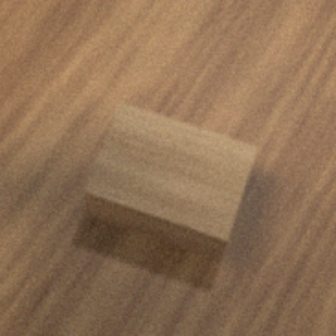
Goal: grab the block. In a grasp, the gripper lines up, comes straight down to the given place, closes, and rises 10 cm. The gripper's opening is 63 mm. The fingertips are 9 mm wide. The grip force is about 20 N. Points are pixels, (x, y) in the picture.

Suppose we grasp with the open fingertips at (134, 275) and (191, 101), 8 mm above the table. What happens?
It's held firmly, and lifts cleanly.
